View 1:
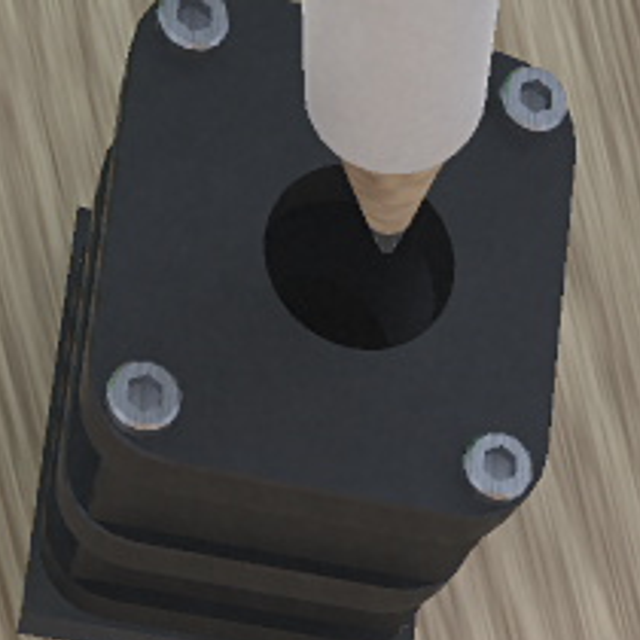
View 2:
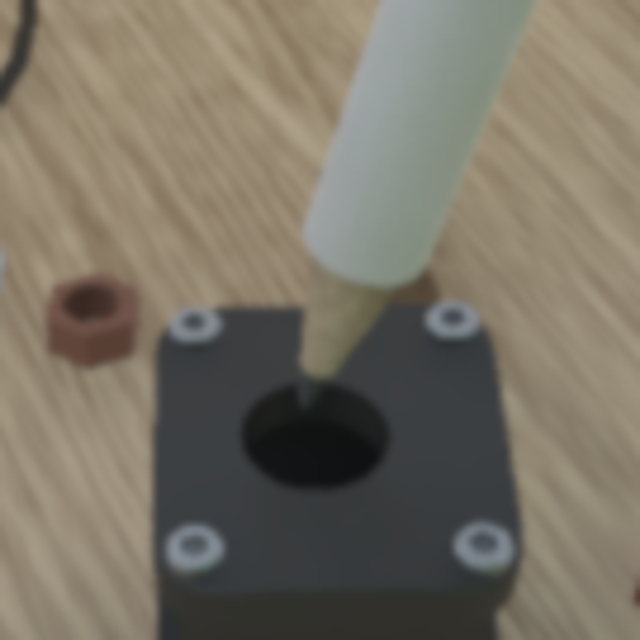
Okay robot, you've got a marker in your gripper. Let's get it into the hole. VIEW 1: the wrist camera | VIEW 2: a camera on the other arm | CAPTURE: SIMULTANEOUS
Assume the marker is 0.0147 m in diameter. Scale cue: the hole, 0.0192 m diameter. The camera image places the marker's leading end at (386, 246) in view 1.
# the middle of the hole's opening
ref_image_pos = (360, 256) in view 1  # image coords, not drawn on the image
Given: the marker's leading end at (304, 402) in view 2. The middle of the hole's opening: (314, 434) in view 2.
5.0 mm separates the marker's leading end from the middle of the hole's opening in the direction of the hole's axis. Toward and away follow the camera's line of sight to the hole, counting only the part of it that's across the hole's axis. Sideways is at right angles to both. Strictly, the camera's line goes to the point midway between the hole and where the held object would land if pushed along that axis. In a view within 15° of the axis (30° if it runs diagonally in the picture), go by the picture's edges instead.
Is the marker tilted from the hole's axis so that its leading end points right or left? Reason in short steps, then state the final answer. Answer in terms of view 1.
Leading end at (386, 246)
30 mm back along its center line: (396, 67)
If it were straight, that would be at (482, 72)
The difference has a component of 78.4 px left
At about 12.67 px/mm, that's 78.4 / 12.67 = 6.2 mm
Its back end leans asin(6.2 / 30) = 12° that way, so its leading end points right
Final answer: Right
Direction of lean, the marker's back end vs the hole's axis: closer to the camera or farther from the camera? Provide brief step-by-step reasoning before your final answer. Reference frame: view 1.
Leading end at (386, 246)
30 mm back along its center line: (396, 67)
If it were straight, that would be at (482, 72)
The difference has a component of 34.4 px closer to the camera
At about 11.0 px/mm, that's 34.4 / 11.0 = 3.1 mm
Its back end leans asin(3.1 / 30) = 6° that way, so its leading end points farther from the camera
Final answer: Closer
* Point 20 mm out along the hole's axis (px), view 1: (416, 151)
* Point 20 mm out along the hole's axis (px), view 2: (321, 322)
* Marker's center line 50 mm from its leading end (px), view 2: (429, 74)
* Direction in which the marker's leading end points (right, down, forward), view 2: [-0.15, 0.65, 0.75]
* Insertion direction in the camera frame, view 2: [0.08, 0.64, 0.76]
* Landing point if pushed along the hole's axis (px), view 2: (303, 428)
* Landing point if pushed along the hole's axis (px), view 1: (373, 269)
